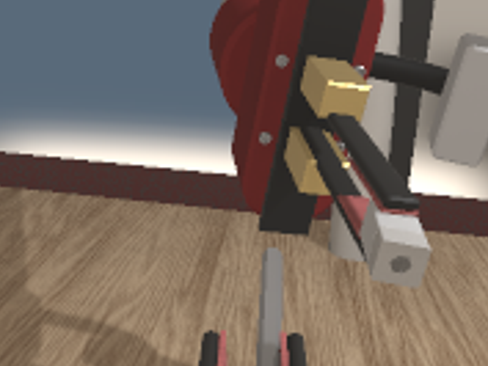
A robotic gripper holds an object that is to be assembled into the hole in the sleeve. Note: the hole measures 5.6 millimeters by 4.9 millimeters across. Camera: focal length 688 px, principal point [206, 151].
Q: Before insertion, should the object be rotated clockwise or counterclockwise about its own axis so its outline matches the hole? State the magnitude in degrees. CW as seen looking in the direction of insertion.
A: Hard to tell from this view: probably between 24.0 degrees clockwise and 13.0 degrees counterclockwise. A closer look or another angle would help.
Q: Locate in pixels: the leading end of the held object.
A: [272, 254]
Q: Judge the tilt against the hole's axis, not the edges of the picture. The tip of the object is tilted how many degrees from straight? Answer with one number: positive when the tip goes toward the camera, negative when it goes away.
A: +7.6°
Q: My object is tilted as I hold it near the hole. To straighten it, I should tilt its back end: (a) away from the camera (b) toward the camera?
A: b
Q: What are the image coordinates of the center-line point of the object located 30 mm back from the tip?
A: [269, 343]
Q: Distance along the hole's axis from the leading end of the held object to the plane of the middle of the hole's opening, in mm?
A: 4.0 mm
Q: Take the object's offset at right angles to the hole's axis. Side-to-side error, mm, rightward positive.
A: -31.0 mm
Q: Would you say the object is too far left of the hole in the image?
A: Yes
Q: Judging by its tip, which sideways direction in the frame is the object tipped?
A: Right
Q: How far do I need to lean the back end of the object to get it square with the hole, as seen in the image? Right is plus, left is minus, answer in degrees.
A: 3.1°
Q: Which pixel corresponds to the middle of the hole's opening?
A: [400, 264]
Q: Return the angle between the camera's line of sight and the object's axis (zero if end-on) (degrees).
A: 38.8 degrees
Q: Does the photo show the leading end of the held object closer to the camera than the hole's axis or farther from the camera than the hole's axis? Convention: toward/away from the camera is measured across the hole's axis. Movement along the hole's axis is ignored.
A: closer
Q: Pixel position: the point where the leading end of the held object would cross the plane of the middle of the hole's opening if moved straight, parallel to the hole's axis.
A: [272, 246]
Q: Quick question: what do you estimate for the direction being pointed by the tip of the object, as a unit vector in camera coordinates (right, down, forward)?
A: [0.11, -0.50, 0.86]
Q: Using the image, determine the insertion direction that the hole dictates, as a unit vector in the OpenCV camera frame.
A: [0.08, -0.38, 0.92]
